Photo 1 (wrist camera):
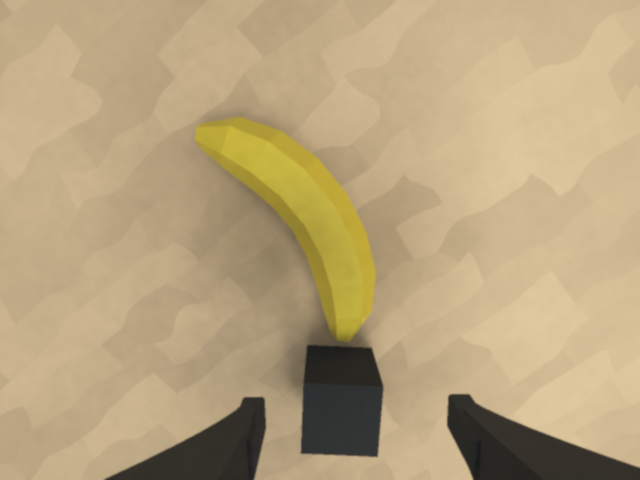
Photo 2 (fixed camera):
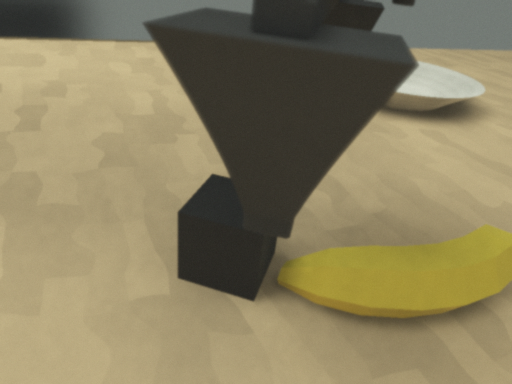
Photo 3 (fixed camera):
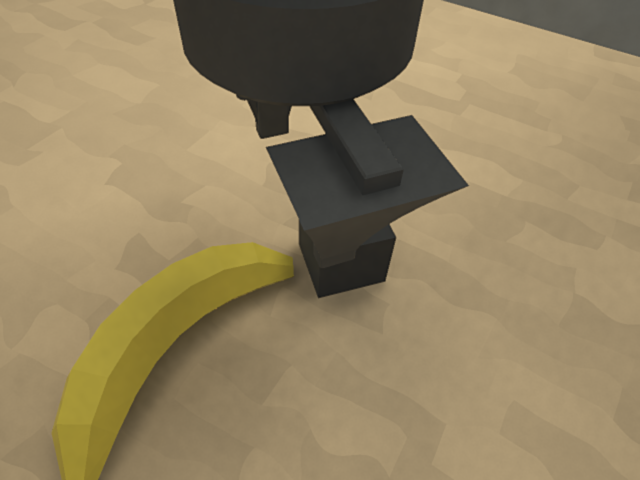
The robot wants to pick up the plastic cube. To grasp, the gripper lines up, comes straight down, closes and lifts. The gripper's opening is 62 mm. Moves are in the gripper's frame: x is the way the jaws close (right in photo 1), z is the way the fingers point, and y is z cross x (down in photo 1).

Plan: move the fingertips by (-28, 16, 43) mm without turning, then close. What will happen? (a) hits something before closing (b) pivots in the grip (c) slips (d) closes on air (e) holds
a

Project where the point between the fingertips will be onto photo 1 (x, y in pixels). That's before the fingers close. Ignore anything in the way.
(288, 381)

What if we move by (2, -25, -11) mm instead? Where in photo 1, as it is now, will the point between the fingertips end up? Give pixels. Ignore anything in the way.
(365, 360)

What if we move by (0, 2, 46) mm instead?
(346, 351)

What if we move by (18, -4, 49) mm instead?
(382, 335)

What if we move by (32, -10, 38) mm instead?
(418, 332)

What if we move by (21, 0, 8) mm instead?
(412, 396)

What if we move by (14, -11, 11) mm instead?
(391, 364)
